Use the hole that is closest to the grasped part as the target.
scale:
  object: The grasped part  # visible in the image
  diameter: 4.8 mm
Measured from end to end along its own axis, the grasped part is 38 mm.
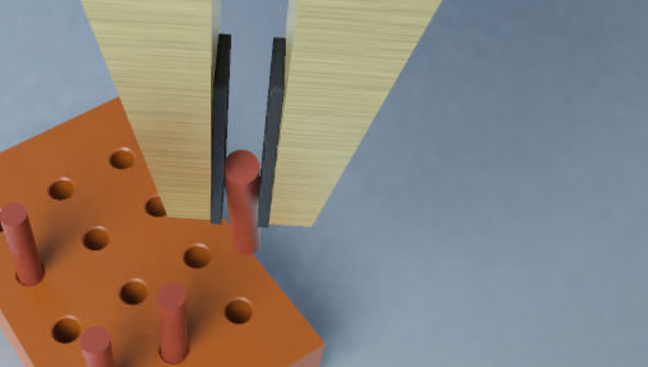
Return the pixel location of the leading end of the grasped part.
(246, 241)

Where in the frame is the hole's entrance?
(239, 310)

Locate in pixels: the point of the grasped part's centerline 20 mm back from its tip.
(244, 207)

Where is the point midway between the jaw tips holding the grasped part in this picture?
(241, 201)

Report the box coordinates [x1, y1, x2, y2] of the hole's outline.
[225, 298, 252, 322]

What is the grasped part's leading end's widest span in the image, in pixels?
28

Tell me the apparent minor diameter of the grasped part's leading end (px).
27

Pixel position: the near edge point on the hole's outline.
(238, 322)

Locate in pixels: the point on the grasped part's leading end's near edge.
(245, 255)

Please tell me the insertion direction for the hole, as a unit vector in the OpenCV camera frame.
[-0.03, 0.58, 0.81]

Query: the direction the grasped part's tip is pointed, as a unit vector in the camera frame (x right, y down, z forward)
[0.04, 0.31, 0.95]

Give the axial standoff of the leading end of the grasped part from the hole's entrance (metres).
0.0216

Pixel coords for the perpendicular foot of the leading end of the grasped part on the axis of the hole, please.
(243, 250)

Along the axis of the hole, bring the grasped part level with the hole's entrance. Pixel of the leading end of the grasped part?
(241, 302)

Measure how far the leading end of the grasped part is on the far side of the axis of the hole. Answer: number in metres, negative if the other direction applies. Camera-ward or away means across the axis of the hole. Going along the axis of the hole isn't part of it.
0.0018

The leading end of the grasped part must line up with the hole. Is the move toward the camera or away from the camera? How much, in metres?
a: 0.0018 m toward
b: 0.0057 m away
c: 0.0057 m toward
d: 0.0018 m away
a

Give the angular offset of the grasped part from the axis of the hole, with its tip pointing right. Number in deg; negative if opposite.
2

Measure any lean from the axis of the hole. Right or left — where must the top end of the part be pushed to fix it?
It must be pushed to the right.

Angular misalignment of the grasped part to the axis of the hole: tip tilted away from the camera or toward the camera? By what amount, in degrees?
18° away

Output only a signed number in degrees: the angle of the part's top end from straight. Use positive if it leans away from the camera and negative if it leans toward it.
-18
